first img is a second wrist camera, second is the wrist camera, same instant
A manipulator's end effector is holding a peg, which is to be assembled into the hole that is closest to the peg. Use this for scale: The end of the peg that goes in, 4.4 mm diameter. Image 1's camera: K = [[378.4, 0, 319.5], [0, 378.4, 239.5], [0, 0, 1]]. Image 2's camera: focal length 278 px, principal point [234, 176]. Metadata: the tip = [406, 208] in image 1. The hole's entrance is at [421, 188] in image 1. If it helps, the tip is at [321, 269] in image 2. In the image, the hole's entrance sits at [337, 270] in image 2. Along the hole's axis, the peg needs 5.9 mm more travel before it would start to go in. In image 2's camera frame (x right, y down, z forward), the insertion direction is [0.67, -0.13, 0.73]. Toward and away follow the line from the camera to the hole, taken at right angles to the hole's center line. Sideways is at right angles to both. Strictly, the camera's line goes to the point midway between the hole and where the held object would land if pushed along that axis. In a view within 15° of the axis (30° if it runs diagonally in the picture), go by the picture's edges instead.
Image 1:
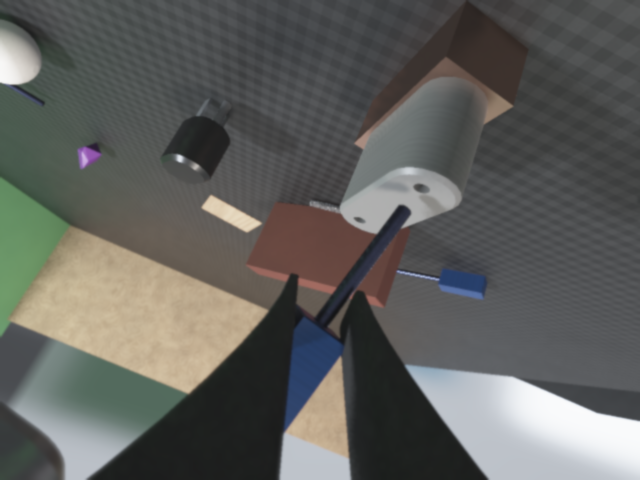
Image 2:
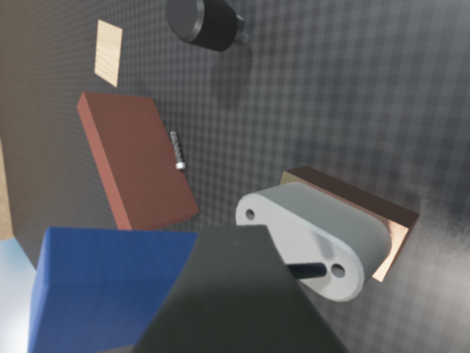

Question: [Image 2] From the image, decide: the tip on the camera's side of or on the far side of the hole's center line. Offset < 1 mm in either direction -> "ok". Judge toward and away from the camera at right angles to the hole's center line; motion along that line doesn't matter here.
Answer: ok
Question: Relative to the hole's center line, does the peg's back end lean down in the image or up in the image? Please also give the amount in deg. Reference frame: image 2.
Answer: up, 19°
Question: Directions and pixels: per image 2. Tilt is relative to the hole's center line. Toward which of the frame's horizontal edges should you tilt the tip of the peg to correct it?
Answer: Toward the top edge
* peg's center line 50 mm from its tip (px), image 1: [296, 356]
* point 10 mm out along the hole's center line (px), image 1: [411, 219]
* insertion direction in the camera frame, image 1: [0.37, -0.87, 0.32]
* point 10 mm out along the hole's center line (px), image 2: [323, 283]
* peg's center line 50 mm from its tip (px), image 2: [170, 280]
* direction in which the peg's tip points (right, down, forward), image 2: [0.79, 0.15, 0.59]
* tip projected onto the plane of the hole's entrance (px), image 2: [330, 262]
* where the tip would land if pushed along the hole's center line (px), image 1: [412, 190]
